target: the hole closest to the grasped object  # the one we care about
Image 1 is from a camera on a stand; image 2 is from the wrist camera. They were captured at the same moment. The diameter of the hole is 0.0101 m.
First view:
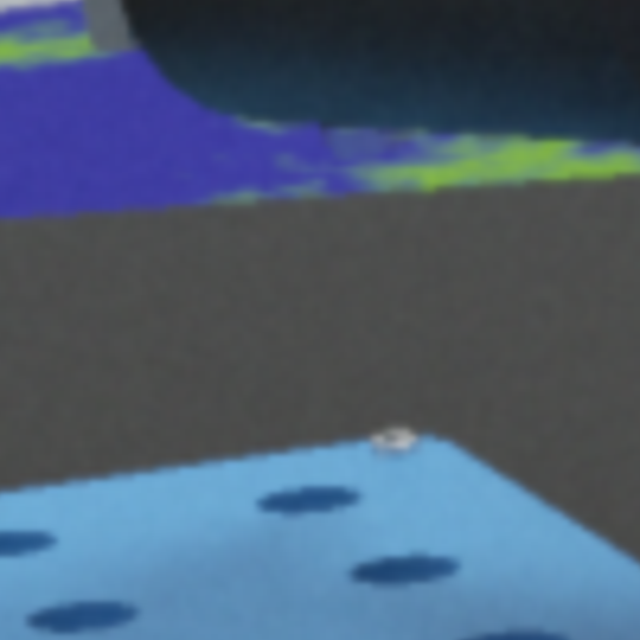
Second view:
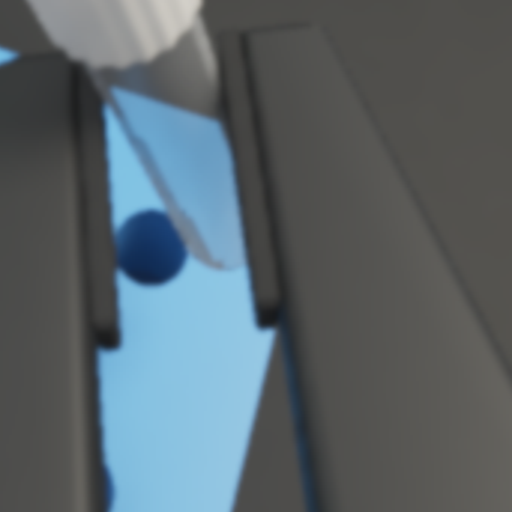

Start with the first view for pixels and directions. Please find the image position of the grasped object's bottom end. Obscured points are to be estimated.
(375,140)

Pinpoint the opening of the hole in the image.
(308,500)

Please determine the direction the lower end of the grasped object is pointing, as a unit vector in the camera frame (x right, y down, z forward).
[0.31, 0.91, 0.27]

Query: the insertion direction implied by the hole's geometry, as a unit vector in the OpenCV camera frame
[0.10, 0.98, 0.16]

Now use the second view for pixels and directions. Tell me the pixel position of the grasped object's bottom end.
(225,228)

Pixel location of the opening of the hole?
(151,247)

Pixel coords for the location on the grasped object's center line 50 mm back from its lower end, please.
(134,22)

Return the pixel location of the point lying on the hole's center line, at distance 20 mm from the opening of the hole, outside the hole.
(163,197)

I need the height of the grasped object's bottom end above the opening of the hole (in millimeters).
34 mm

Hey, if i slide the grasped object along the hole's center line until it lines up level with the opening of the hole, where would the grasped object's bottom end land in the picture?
(193,309)

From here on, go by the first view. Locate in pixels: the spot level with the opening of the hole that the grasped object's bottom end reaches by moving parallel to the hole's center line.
(405,501)

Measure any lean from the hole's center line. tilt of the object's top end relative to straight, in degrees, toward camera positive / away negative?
+8°

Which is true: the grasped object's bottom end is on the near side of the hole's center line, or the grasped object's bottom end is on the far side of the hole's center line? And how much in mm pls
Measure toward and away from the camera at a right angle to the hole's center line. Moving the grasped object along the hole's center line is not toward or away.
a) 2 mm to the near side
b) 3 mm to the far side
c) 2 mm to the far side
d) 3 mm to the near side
d

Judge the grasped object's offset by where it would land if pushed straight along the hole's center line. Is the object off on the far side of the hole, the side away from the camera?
No

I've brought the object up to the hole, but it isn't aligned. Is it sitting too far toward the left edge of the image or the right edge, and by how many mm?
The right edge, 9 mm

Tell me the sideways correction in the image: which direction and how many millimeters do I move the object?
Left, 9 mm

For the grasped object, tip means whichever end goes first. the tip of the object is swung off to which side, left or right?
right

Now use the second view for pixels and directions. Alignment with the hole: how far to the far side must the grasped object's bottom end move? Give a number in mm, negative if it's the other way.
6
